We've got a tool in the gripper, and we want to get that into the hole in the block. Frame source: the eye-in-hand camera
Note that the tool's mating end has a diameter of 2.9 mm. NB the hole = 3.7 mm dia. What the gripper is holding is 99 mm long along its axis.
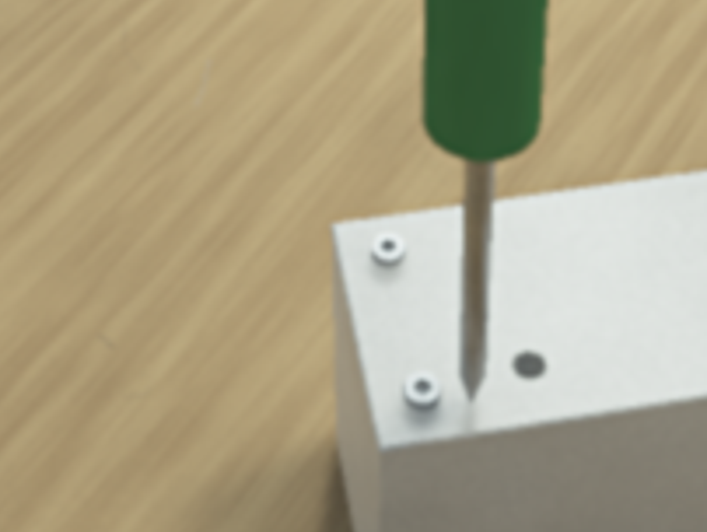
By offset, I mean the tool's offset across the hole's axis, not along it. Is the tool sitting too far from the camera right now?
No
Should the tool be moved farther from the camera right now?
Yes
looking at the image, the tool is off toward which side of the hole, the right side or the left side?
the left side
